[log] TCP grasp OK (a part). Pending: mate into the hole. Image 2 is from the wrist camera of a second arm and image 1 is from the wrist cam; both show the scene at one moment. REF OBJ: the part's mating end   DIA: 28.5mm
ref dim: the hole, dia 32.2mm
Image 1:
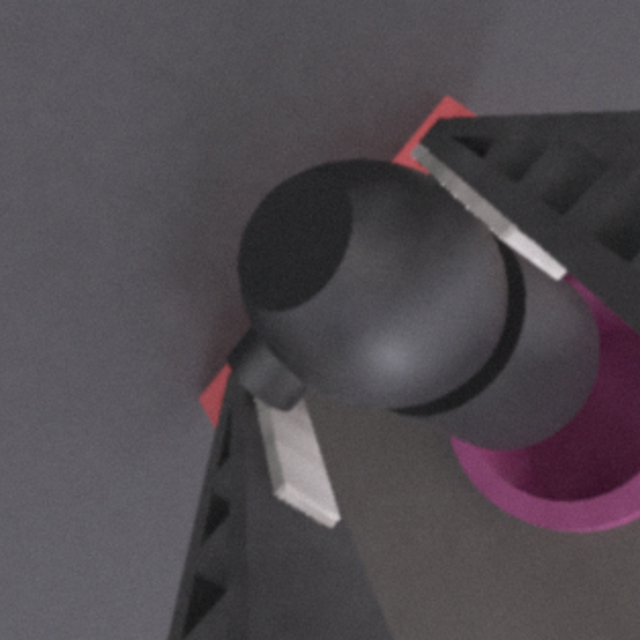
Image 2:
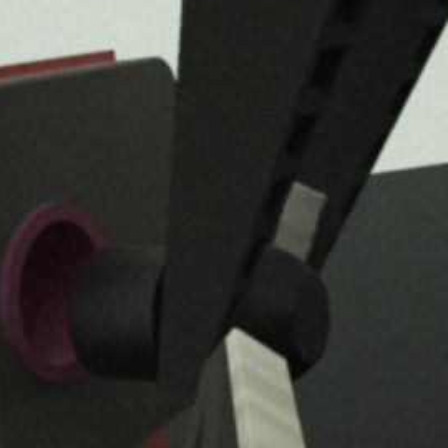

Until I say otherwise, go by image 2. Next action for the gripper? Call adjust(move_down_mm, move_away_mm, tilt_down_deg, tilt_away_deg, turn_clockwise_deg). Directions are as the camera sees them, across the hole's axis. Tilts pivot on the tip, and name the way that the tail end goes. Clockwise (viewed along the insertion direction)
adjust(-4.2, -1.4, 0, 0, 0)
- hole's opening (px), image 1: [561, 394]
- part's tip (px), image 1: [508, 357]
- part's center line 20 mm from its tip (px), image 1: [432, 316]
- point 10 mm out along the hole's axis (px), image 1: [528, 376]
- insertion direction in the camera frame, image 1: [0.74, 0.37, 0.56]
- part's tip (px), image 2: [103, 312]
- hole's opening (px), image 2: [63, 291]
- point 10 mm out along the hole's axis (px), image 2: [100, 292]
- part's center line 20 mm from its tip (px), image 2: [182, 314]
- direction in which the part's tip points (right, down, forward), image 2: [-0.85, 0.06, 0.52]
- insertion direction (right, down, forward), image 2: [-0.85, 0.06, 0.52]
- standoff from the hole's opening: 9.9 mm
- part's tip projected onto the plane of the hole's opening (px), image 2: [66, 310]
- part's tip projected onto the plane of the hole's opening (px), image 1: [541, 375]
